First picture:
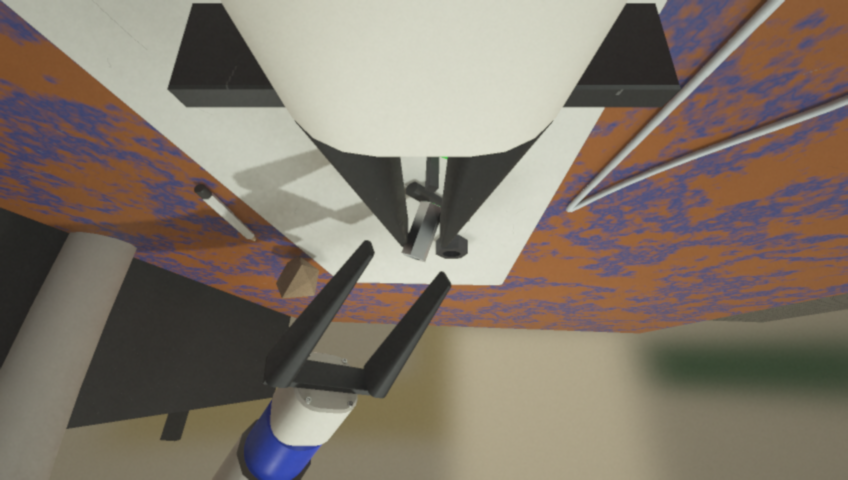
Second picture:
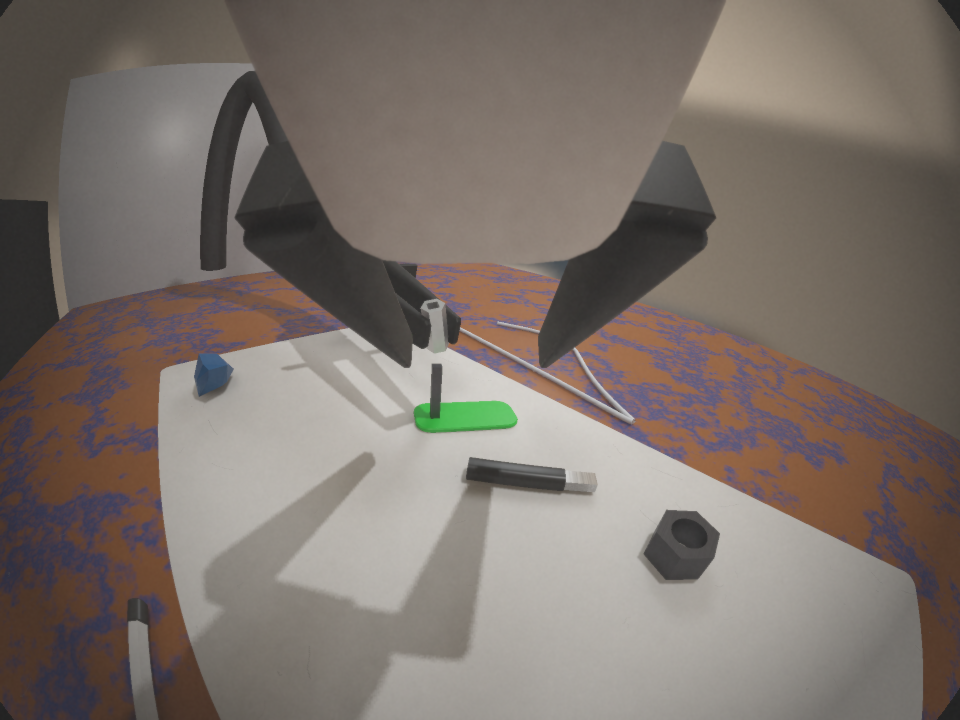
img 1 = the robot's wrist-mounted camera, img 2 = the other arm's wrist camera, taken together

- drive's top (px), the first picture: [431, 188]
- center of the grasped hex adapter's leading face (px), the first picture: [432, 206]
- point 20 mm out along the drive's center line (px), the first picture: [430, 219]
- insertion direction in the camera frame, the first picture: [0.04, -0.92, 0.39]
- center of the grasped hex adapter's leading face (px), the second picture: [437, 346]
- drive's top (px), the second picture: [437, 365]
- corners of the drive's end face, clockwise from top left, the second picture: [431, 363], [441, 363], [442, 367], [432, 367]
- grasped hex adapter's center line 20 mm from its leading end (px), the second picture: [434, 320]
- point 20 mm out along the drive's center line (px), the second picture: [438, 335]
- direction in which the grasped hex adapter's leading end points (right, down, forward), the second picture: [0.02, 0.74, 0.68]
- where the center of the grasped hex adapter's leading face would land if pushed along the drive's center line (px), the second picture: [436, 364]
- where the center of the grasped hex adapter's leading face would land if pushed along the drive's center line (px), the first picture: [432, 187]
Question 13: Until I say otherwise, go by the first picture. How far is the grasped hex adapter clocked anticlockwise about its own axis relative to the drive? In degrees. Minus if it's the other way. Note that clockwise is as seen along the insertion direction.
+4
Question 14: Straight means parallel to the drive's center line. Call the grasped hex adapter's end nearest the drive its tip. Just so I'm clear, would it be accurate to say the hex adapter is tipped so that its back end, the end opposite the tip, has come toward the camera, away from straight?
No
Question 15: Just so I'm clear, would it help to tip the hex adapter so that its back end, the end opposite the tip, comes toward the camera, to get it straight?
Yes
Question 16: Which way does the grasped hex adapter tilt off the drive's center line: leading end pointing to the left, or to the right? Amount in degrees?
17 degrees right
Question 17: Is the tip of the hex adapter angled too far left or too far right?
Too far right
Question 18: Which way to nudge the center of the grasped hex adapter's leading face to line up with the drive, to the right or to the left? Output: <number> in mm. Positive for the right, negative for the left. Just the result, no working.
-1
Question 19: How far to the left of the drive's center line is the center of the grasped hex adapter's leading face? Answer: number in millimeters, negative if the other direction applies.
-1
